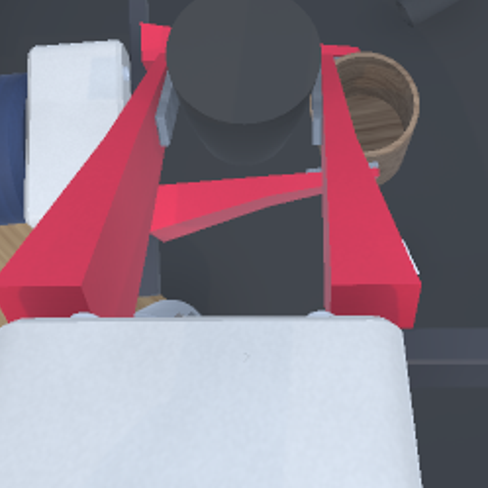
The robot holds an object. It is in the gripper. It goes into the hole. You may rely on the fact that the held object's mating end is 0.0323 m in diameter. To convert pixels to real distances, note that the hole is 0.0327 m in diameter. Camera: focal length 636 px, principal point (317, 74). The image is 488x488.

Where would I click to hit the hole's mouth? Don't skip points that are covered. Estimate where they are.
(364, 102)

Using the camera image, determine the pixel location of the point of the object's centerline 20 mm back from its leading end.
(244, 94)

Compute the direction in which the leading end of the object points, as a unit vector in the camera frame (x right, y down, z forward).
[-0.10, 0.41, 0.91]

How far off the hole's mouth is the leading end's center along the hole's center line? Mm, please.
27 mm

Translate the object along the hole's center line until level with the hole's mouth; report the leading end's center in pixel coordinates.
(258, 141)

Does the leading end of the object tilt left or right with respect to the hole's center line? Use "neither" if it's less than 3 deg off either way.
left

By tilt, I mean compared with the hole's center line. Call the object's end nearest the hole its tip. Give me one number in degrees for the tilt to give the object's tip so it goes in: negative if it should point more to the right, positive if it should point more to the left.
-9.1°

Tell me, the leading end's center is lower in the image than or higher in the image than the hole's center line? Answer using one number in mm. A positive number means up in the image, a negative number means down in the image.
-13

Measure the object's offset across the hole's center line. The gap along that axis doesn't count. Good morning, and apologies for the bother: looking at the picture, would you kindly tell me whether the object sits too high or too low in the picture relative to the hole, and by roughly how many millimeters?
Too low, by 13 mm

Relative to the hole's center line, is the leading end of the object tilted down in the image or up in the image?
down

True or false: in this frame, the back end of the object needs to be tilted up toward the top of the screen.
False
